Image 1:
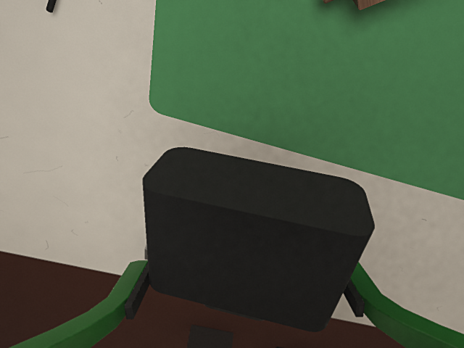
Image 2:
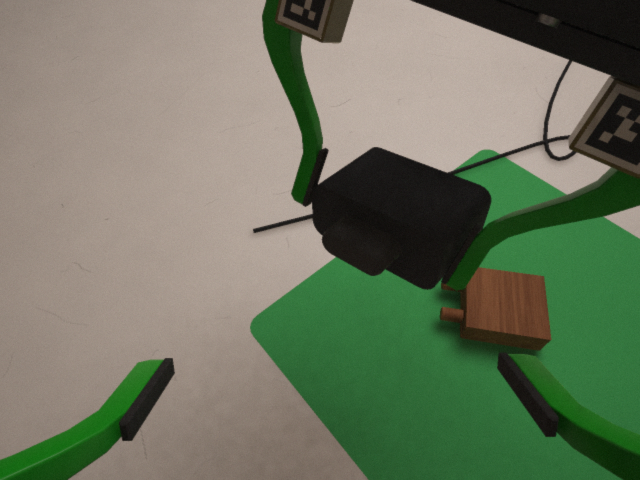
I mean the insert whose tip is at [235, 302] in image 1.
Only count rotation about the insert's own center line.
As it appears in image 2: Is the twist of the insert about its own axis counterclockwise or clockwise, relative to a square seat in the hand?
Counterclockwise
